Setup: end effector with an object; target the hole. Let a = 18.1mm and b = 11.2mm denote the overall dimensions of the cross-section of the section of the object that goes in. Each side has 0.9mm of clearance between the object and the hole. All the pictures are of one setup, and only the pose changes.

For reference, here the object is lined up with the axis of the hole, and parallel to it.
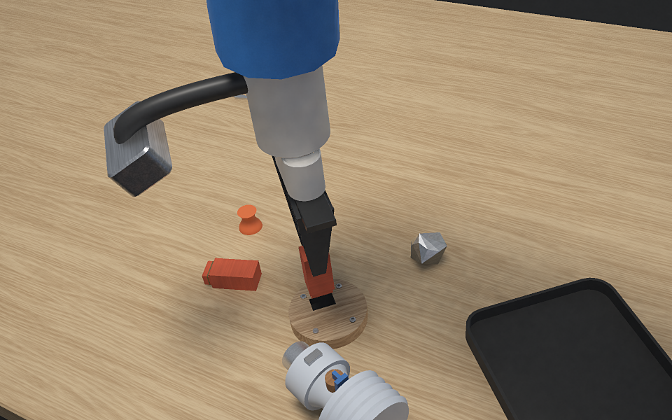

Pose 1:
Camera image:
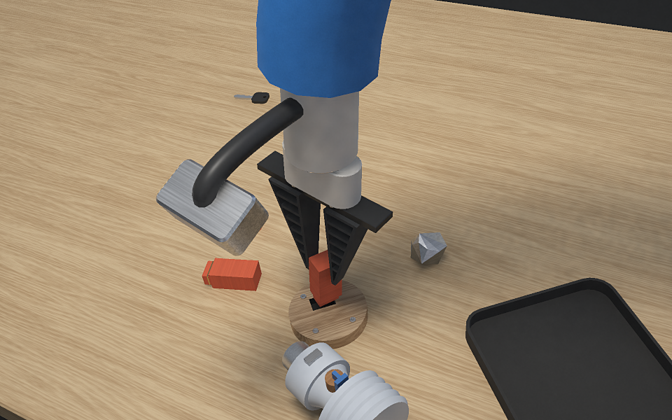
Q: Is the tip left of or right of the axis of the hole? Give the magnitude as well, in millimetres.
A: Right, 3.4 mm
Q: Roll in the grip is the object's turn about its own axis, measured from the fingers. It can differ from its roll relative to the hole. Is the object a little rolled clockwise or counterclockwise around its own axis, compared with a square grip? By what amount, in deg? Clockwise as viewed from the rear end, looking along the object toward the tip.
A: Clockwise, 22°
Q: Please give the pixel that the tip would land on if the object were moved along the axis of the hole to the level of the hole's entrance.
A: (326, 299)

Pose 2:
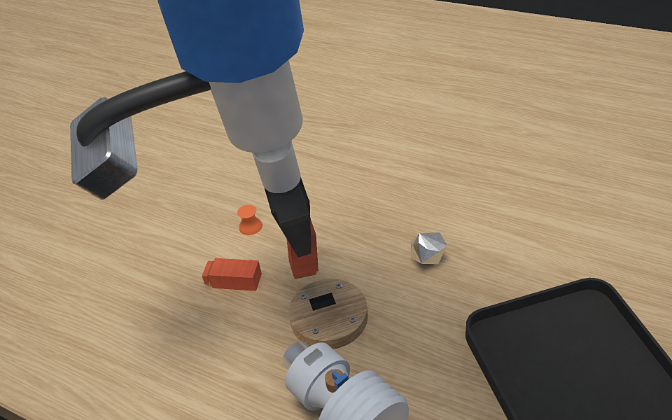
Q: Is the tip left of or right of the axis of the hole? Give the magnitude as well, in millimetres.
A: Left, 10.5 mm
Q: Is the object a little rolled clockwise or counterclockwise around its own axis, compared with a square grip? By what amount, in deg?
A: Clockwise, 1°
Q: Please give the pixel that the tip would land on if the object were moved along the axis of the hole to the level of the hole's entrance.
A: (308, 295)

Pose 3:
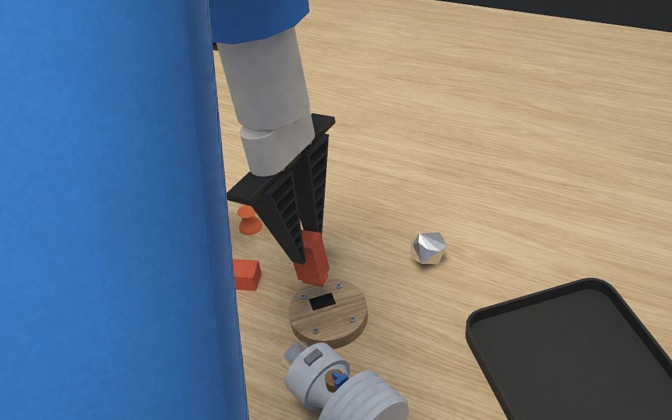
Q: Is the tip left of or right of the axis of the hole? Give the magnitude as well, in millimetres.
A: Left, 2.5 mm
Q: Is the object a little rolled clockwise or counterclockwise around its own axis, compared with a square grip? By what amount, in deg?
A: Counterclockwise, 8°
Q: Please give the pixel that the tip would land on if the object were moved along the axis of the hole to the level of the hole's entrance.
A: (319, 300)

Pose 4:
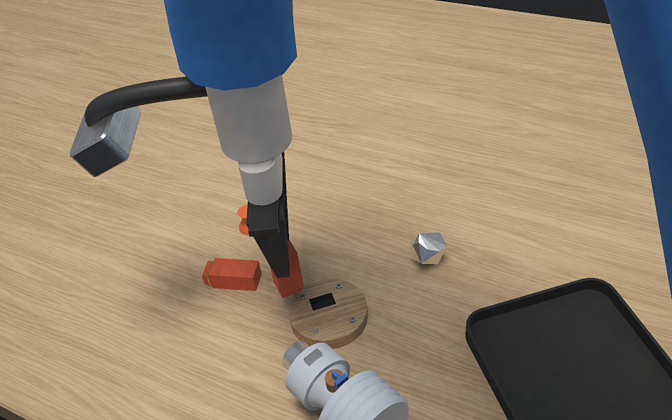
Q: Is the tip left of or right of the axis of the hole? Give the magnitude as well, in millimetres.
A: Left, 24.6 mm
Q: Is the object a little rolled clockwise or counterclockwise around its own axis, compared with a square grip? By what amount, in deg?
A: Counterclockwise, 22°
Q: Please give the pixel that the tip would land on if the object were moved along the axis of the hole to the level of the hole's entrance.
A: (290, 292)

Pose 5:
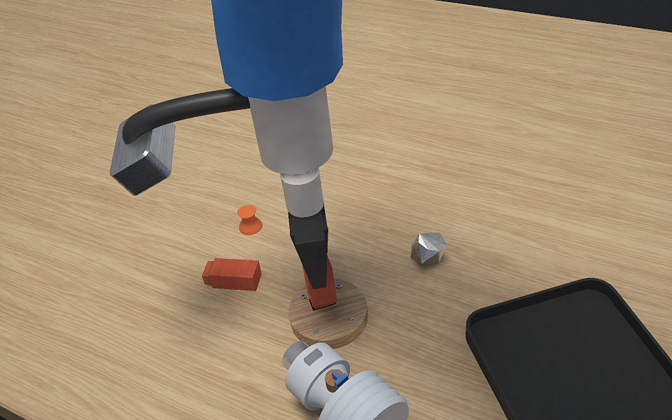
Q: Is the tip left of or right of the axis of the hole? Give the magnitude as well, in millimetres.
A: Right, 0.5 mm
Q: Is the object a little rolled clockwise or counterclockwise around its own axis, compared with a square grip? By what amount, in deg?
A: Counterclockwise, 10°
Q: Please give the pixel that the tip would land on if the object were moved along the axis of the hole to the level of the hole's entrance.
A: (323, 301)

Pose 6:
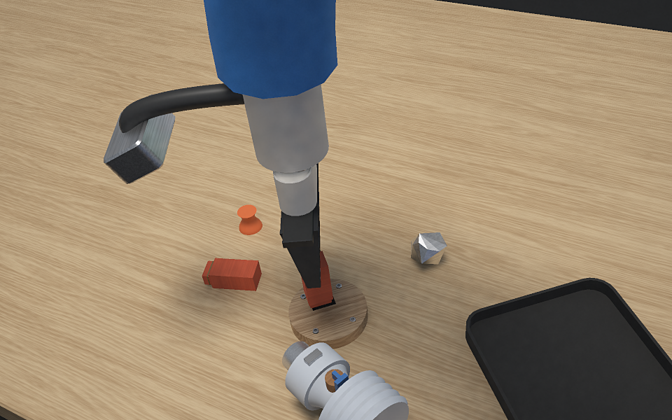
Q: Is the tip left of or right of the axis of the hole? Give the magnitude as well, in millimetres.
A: Left, 2.3 mm
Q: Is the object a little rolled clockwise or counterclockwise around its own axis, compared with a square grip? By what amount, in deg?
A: Counterclockwise, 15°
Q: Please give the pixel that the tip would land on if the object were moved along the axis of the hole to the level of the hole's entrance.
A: (319, 302)

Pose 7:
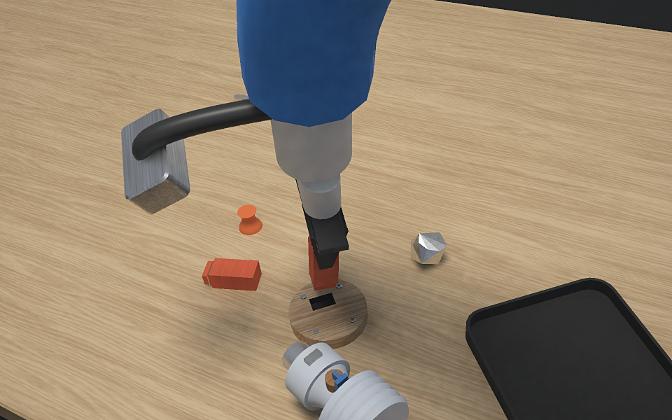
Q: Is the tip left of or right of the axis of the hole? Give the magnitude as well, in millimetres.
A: Right, 3.3 mm
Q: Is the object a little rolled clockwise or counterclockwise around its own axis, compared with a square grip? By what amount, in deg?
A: Counterclockwise, 2°
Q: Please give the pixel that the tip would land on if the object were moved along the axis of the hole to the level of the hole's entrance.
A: (325, 294)
